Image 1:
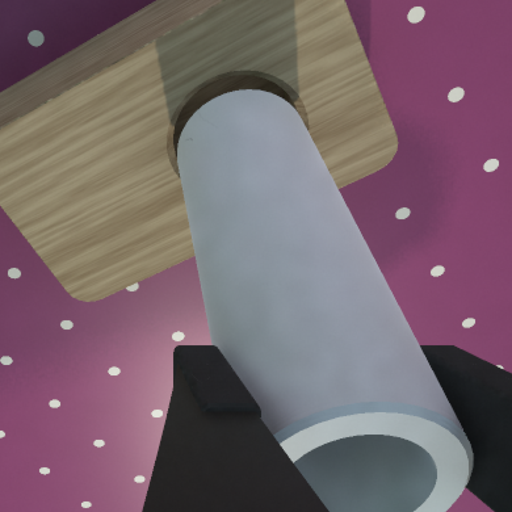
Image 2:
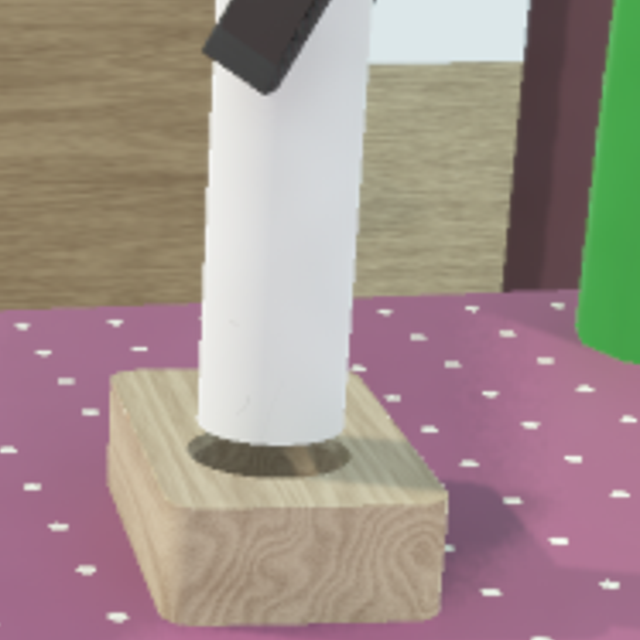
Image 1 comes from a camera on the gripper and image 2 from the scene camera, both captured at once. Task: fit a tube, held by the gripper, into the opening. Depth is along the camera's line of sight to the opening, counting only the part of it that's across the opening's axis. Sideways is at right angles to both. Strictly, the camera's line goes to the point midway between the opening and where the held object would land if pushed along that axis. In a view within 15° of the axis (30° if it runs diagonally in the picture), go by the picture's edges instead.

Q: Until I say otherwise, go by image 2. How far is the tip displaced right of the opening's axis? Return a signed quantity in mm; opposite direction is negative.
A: 0
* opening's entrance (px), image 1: [237, 138]
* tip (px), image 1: [241, 150]
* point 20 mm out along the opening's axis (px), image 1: [249, 174]
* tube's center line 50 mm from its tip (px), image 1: [279, 262]
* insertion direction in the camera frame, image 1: [0.00, -0.59, 0.80]
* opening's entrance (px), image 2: [268, 451]
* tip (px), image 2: [270, 422]
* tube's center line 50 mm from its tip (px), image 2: [282, 208]
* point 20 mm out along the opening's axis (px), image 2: [273, 368]
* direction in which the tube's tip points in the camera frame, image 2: [-0.03, 0.92, 0.39]
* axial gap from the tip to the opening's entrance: 7 mm
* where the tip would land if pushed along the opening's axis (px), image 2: [268, 451]
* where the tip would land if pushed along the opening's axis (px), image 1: [237, 138]
